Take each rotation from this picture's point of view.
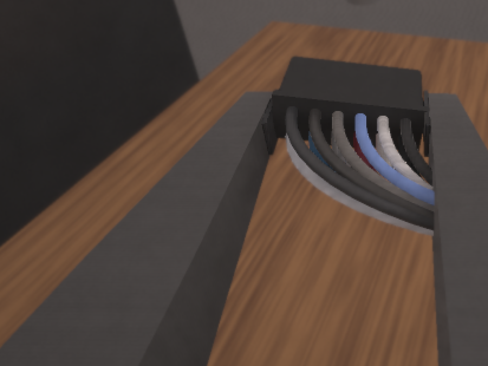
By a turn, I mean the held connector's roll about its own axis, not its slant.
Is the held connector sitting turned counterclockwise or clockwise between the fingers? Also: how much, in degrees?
clockwise, 7°

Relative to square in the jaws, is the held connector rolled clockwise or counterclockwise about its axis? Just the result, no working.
clockwise
